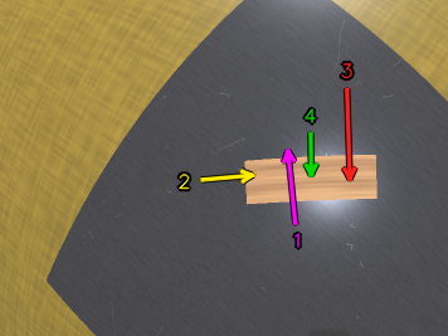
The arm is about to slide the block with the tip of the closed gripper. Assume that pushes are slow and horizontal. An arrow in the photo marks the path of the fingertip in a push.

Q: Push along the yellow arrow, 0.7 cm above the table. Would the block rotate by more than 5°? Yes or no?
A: No
